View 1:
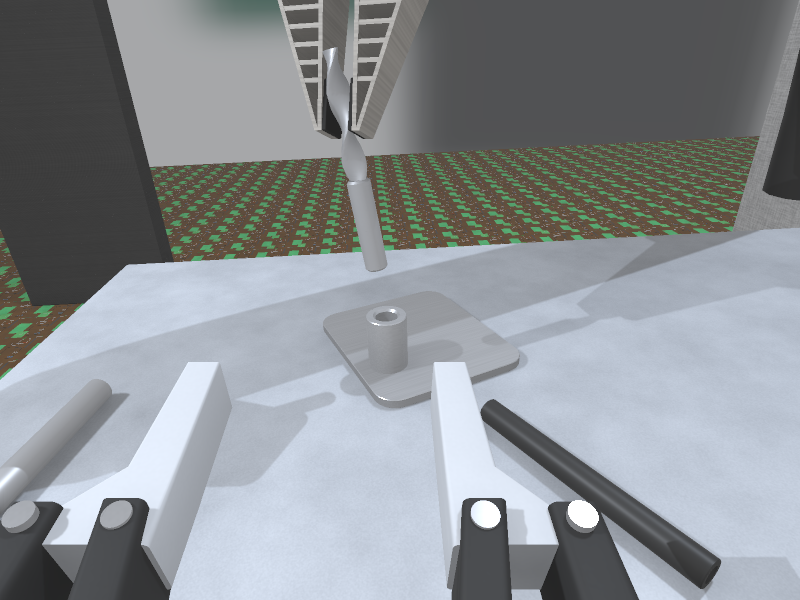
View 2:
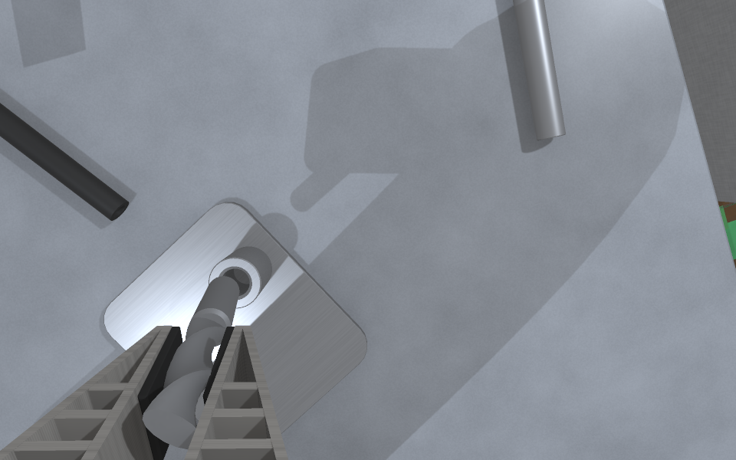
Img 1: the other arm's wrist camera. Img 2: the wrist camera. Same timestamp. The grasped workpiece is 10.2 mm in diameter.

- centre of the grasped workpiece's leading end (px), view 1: (377, 268)
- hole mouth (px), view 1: (386, 314)
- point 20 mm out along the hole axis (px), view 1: (384, 277)
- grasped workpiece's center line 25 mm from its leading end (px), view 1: (365, 215)
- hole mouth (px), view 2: (234, 283)
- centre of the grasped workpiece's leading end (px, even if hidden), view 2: (223, 290)
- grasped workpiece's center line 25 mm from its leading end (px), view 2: (216, 311)
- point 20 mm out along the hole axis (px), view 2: (221, 296)
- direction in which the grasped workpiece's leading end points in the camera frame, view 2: [-0.19, -0.12, 0.97]
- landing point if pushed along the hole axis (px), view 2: (240, 274)
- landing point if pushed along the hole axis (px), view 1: (379, 317)
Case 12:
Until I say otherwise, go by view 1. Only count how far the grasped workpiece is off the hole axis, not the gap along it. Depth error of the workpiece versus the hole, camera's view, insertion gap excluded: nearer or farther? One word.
nearer
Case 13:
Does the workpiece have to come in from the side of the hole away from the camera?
No
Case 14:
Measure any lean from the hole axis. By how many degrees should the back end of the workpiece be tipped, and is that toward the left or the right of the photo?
9°, toward the right.
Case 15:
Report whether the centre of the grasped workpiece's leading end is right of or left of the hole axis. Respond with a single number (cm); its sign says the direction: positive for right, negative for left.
-0.32
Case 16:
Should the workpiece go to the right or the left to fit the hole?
It should go to the right.
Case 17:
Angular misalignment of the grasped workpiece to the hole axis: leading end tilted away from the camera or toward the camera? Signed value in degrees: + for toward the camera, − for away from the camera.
3
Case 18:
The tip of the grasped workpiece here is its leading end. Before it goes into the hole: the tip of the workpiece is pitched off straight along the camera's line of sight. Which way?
Toward the lens
